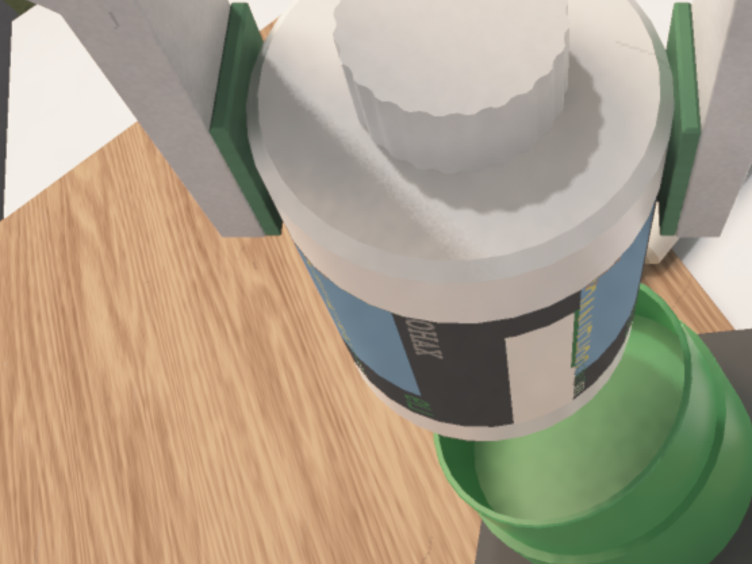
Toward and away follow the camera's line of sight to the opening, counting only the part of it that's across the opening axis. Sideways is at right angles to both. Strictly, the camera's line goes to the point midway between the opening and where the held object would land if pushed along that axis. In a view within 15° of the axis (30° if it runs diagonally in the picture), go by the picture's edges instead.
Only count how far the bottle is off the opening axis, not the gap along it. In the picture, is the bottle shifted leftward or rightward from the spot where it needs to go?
It's shifted rightward.

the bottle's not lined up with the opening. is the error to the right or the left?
to the right

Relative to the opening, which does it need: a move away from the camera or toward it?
toward

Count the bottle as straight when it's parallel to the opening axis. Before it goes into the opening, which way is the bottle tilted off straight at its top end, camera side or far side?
Camera side

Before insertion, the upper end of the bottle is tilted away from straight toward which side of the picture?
Right

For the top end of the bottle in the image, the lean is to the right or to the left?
right
